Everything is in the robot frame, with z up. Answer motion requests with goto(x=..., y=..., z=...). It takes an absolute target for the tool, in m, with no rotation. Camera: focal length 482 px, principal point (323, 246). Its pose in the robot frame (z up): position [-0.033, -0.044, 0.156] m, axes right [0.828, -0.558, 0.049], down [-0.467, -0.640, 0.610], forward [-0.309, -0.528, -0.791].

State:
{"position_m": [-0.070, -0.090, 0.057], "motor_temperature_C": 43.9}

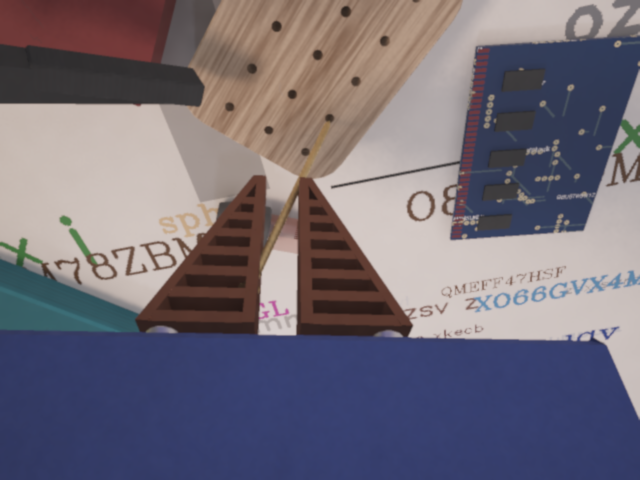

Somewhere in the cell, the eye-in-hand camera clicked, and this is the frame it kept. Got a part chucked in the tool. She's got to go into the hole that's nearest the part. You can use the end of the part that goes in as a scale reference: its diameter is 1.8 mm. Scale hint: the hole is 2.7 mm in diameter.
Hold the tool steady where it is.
goto(x=-0.070, y=-0.090, z=0.057)
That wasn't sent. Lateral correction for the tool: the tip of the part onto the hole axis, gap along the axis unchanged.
goto(x=-0.069, y=-0.089, z=0.057)
